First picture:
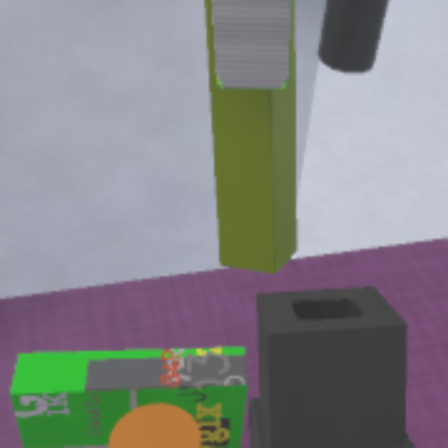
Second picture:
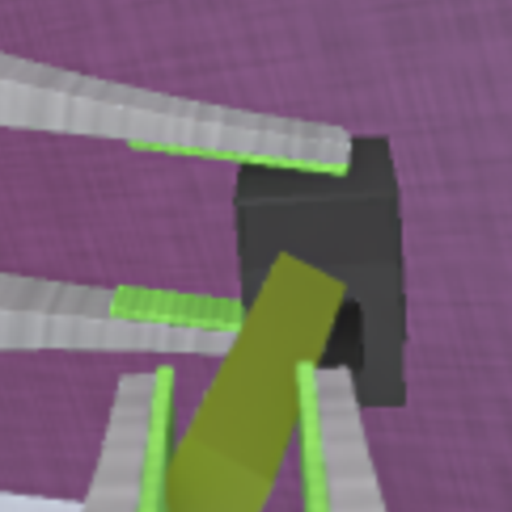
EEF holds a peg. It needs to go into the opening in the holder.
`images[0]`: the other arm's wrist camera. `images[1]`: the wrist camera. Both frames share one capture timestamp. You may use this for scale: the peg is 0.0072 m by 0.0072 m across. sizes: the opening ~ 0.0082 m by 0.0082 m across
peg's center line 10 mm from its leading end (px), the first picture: (256, 178)
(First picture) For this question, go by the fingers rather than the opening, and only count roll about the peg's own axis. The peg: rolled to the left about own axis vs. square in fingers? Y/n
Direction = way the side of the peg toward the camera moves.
yes
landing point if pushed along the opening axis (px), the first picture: (261, 316)
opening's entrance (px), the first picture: (326, 307)
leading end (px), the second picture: (299, 297)
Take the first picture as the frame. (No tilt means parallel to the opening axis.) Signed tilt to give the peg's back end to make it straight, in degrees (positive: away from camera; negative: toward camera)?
+11°
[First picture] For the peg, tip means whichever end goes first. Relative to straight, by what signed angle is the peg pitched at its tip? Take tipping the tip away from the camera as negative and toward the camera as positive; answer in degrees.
-11°
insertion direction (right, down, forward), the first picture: [0.00, 0.97, 0.23]
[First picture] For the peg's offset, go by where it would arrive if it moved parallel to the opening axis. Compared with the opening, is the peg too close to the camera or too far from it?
Too close
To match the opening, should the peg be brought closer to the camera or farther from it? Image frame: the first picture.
Farther
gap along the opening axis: 7.5 mm
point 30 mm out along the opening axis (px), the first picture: (324, 66)
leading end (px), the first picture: (259, 257)
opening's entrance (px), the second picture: (323, 338)
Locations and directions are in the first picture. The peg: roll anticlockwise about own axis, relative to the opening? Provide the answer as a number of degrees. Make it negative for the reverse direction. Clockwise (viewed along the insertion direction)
-29
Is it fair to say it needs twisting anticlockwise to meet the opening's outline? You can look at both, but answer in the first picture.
Yes
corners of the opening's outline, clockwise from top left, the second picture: (282, 305), (360, 301), (364, 372), (287, 376)
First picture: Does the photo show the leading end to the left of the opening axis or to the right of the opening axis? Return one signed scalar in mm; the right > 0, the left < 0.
-8.2
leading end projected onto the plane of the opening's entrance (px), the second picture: (299, 265)
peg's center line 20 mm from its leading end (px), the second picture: (250, 405)
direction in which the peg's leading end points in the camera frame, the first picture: [-0.02, 0.91, 0.41]
